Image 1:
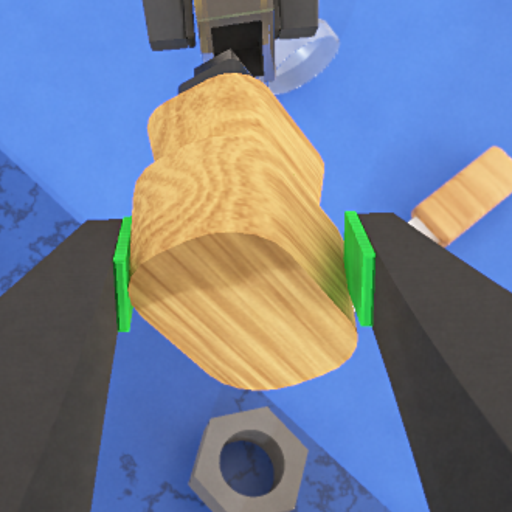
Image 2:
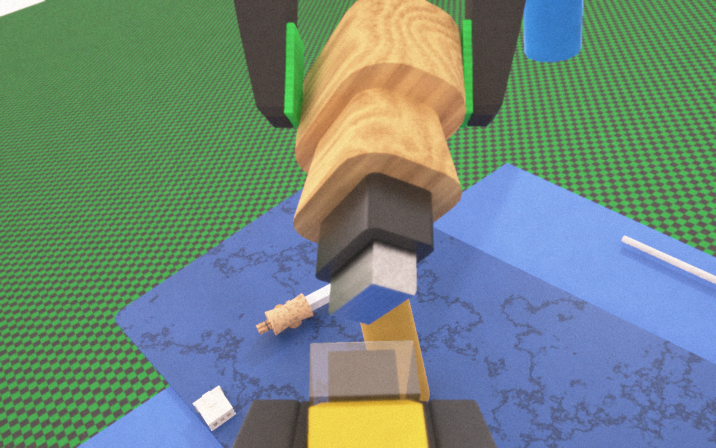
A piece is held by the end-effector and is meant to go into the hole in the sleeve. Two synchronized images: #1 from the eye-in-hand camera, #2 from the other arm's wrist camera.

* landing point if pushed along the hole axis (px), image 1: [226, 38]
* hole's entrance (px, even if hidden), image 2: [360, 382]
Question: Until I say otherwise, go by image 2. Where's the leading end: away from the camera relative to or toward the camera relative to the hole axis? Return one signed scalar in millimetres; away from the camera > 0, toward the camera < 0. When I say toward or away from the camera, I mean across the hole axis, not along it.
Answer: -5.4
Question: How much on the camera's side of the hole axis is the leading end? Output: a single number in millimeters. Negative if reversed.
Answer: 5.4
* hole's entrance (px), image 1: [238, 52]
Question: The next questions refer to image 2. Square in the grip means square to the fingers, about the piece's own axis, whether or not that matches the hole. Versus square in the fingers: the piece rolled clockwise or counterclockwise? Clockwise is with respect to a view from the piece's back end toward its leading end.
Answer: counterclockwise
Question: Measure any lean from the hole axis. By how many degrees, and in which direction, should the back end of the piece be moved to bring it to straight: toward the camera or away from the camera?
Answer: 14.1°, away from the camera
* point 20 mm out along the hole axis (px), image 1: [250, 124]
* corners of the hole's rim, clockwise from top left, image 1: [210, 27], [261, 20], [264, 75], [217, 82]
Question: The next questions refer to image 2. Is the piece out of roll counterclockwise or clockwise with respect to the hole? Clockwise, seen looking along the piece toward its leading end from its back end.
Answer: counterclockwise
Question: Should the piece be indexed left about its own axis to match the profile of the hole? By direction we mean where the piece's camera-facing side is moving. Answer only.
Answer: yes
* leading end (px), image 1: [234, 84]
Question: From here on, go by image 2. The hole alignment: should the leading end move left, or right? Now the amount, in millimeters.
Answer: left, 2.7 mm
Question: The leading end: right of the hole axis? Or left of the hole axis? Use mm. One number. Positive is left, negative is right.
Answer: -2.7
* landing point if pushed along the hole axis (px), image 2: [374, 364]
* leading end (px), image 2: [370, 305]
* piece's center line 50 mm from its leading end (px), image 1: [243, 258]
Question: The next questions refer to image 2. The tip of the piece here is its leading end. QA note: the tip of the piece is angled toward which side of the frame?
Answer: Left
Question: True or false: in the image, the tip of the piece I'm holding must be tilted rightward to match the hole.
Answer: True
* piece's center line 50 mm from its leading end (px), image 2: [376, 108]
